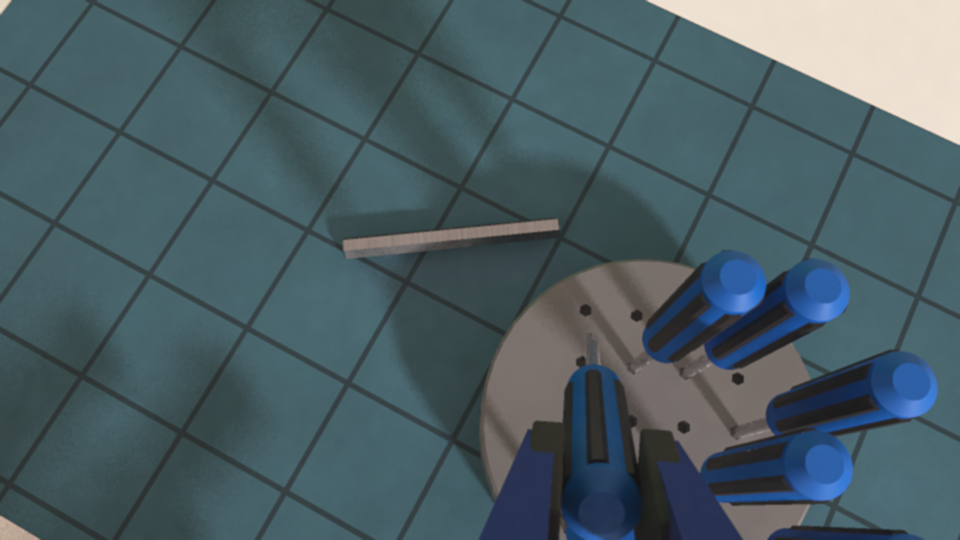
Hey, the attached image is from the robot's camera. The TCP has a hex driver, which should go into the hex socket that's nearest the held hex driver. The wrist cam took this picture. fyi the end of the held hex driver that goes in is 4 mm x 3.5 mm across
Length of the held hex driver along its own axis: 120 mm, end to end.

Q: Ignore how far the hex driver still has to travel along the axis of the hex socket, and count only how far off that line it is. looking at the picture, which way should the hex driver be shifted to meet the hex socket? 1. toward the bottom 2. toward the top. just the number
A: 1
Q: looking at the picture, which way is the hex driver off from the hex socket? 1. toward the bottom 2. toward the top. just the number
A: 2
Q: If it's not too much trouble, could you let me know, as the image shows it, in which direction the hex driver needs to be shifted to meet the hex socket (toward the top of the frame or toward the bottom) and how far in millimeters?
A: Toward the bottom of the frame, 2 mm
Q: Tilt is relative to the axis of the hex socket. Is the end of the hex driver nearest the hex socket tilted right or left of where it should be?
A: right
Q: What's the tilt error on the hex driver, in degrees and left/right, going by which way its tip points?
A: 7° right
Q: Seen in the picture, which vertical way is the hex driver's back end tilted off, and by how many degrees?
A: Down, 25°
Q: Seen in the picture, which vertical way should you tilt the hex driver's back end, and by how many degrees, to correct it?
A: Up, 25°
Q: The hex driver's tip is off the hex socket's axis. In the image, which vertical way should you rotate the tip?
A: Down
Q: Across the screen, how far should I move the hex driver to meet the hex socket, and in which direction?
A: 1 mm to the right
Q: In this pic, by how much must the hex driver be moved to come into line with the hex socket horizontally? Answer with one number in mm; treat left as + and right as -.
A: -1 mm
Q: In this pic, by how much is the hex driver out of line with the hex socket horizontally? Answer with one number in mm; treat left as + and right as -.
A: +1 mm
